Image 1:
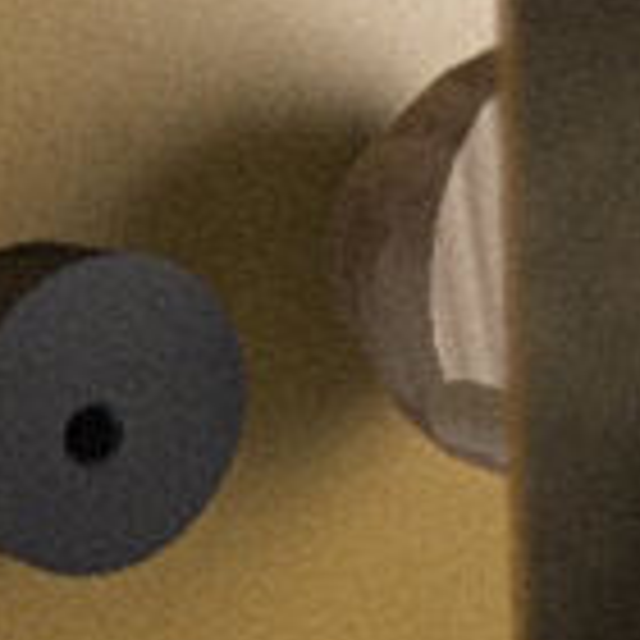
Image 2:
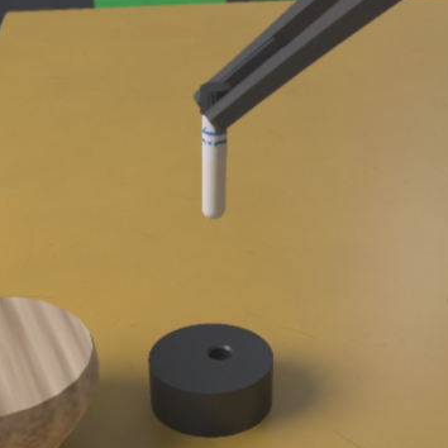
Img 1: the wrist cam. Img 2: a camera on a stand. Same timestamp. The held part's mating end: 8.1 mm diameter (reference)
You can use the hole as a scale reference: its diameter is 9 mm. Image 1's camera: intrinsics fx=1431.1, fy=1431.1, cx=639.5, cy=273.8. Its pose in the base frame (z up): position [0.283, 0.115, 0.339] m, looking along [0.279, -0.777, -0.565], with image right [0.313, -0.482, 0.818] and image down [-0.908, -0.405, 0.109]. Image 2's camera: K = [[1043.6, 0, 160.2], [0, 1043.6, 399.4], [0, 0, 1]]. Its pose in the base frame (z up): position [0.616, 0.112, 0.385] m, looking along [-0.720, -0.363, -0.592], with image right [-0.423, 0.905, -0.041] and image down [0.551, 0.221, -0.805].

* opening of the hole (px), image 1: (93, 436)
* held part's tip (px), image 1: (439, 404)
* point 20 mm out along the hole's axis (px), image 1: (178, 460)
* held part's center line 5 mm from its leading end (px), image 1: (468, 412)
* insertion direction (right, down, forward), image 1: [-0.82, -0.11, 0.56]
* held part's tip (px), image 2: (213, 218)
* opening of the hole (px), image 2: (220, 352)
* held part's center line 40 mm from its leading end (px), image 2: (215, 105)
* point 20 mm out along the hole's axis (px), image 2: (219, 309)
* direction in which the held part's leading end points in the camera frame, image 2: [0.02, 0.83, 0.56]
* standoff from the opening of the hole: 66.8 mm
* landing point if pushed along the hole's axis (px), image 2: (215, 374)
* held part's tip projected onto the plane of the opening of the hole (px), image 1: (112, 333)
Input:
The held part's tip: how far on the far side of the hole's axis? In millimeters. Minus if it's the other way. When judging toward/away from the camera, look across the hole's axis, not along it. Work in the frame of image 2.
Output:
-15.5
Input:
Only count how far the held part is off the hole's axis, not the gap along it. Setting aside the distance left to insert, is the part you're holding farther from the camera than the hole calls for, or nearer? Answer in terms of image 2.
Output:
Nearer
